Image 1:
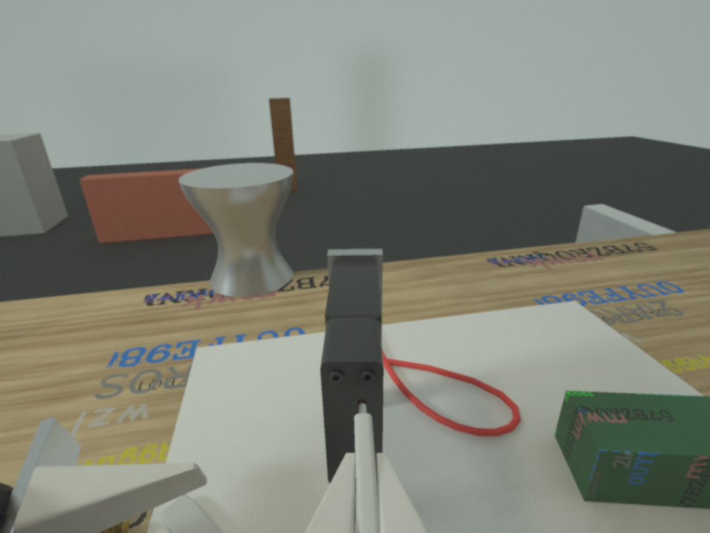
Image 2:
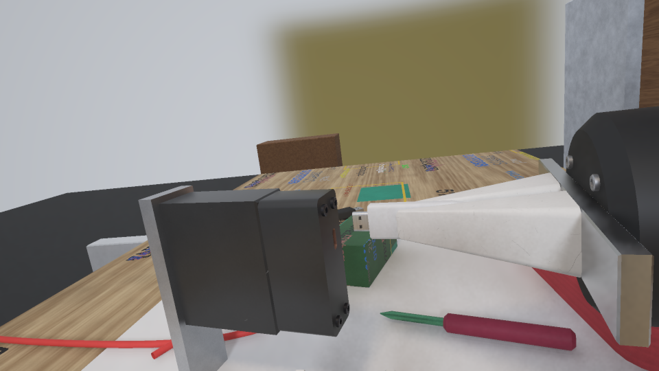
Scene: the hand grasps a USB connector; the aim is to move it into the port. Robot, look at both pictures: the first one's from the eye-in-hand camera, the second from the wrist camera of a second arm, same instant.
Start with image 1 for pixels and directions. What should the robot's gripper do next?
Swing the USB connector's rear end 2° left, pivoting on its leading end. Shift the USB connector 7.4 mm away from the camera. Then guide it straight in.
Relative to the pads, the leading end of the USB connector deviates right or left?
Left
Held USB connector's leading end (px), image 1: (362, 412)
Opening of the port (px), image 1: (361, 409)
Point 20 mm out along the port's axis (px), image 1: (361, 458)
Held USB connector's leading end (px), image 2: (353, 221)
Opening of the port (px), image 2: (334, 238)
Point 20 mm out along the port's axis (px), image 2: (380, 239)
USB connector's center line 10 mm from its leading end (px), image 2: (377, 221)
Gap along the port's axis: 9.0 mm
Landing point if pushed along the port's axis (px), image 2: (332, 221)
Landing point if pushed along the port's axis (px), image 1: (362, 392)
